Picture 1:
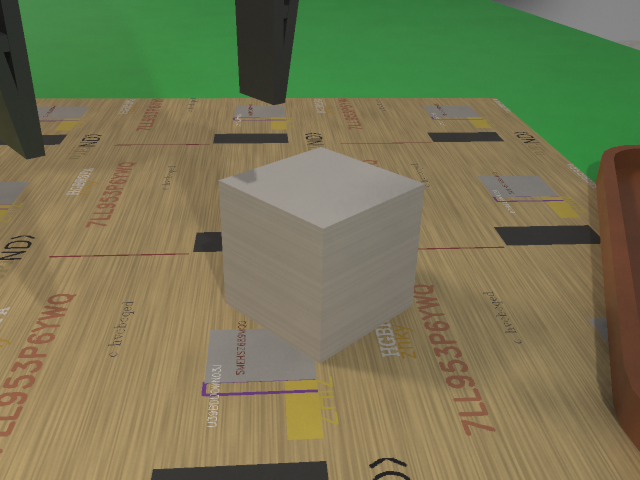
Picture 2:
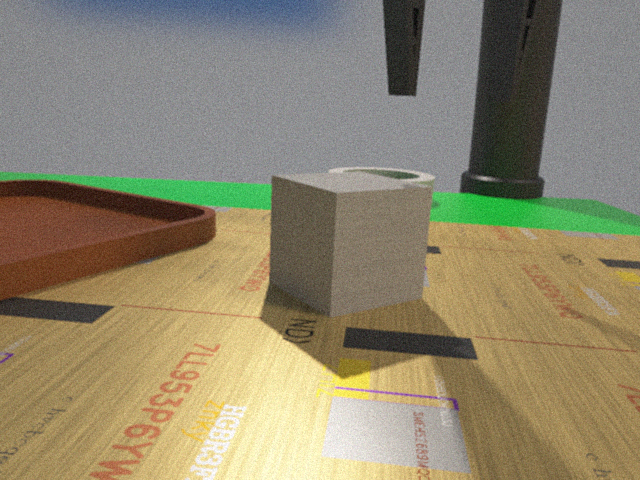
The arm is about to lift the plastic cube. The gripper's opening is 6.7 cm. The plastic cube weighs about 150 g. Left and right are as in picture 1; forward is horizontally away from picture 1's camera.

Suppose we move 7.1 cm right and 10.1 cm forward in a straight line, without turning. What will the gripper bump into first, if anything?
Nothing
